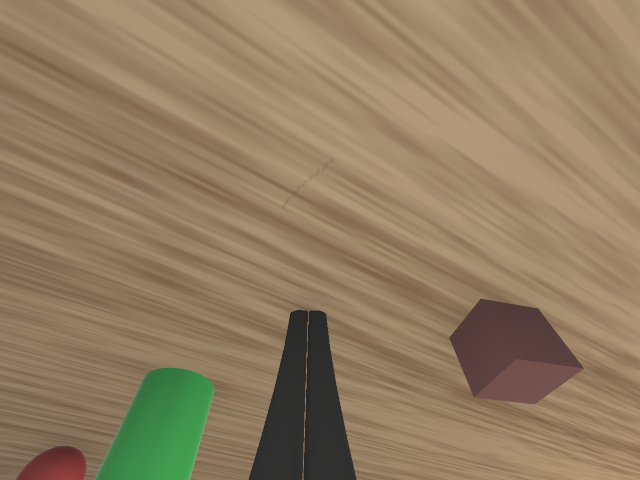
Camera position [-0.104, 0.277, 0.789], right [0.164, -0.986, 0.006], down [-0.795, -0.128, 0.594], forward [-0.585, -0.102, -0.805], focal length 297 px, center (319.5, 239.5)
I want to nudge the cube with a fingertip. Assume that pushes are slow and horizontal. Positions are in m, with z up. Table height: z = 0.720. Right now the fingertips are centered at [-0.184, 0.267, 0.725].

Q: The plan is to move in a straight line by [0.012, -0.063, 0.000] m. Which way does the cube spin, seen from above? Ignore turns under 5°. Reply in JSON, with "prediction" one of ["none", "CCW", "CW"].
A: {"prediction": "CW"}

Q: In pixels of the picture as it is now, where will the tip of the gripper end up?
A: [499, 314]
